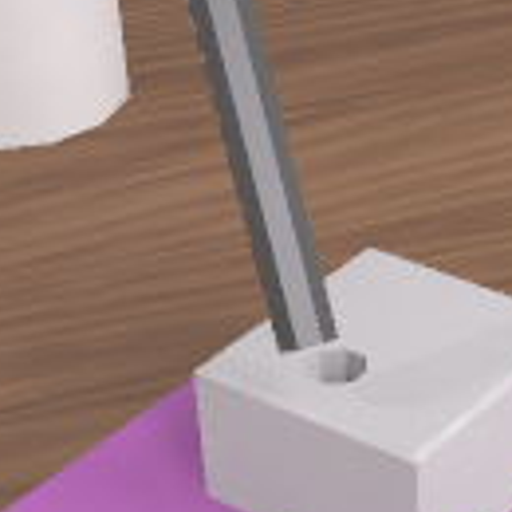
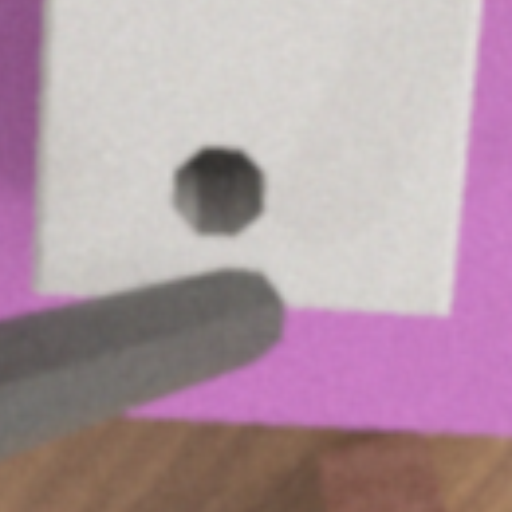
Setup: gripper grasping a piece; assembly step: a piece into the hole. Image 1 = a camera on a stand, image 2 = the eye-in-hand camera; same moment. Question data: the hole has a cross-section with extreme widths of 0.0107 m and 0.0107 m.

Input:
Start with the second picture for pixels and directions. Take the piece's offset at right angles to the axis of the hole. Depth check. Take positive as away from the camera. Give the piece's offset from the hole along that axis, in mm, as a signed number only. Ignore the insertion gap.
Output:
+10

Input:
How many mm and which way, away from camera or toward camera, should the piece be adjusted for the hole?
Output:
10 mm toward the camera.

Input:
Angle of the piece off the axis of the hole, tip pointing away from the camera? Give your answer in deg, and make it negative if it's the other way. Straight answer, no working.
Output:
+16

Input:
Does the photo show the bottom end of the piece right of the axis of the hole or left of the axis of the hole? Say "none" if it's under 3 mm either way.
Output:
none

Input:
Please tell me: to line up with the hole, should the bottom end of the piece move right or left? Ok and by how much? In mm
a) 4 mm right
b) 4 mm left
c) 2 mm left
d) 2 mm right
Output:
c

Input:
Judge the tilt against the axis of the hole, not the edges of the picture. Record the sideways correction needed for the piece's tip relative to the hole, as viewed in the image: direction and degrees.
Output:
Left, 24°

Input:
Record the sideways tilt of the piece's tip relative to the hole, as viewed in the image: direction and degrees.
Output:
Right, 24°

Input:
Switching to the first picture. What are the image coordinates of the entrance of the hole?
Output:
(335, 366)

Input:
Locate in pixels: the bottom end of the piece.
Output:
(308, 344)

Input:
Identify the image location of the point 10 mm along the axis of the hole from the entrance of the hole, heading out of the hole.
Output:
(332, 317)

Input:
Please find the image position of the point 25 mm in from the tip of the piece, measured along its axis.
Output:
(269, 195)

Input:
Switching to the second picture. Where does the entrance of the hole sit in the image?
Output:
(219, 191)

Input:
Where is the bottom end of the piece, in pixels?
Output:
(241, 314)

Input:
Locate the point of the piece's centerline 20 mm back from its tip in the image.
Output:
(161, 339)

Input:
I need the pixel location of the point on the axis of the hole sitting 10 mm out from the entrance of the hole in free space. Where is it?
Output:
(220, 221)

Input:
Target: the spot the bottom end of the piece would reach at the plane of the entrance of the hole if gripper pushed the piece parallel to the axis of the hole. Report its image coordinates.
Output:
(239, 277)

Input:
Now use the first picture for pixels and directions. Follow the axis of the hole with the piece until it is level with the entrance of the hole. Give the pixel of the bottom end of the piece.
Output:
(312, 399)

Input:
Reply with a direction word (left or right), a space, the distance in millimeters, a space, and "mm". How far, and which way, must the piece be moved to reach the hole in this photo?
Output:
right 4 mm

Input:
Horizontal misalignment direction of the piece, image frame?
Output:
left

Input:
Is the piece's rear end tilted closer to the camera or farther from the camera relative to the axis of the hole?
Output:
Farther

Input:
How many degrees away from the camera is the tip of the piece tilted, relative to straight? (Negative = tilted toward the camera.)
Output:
-27°
